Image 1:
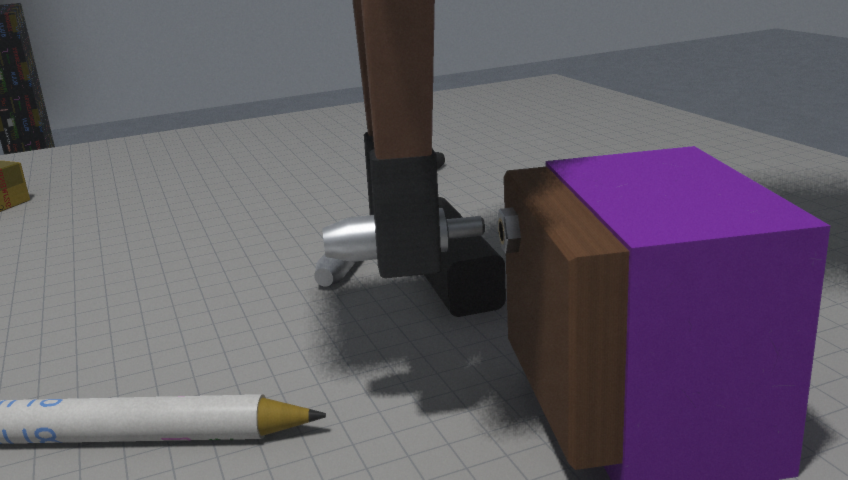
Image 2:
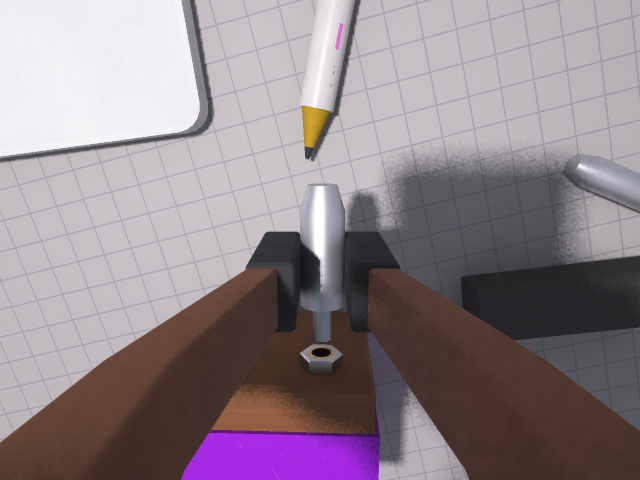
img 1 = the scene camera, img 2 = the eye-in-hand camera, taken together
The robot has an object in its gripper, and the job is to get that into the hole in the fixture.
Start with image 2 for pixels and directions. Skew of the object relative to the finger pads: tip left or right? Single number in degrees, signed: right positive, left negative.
0.0
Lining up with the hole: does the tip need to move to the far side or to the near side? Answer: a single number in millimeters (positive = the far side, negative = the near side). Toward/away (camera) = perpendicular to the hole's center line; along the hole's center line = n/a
2.2
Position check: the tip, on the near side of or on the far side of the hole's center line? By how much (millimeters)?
near side, 2.2 mm
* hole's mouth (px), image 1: (501, 231)
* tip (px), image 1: (483, 225)
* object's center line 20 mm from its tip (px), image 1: (411, 233)
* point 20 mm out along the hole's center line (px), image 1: (429, 238)
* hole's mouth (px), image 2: (321, 352)
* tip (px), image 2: (322, 340)
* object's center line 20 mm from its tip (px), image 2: (322, 272)
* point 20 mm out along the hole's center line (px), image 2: (321, 286)
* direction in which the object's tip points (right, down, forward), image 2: [0.00, 0.98, 0.22]
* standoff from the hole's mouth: 4.9 mm
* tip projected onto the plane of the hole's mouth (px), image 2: (322, 356)
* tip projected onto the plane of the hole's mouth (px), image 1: (500, 223)
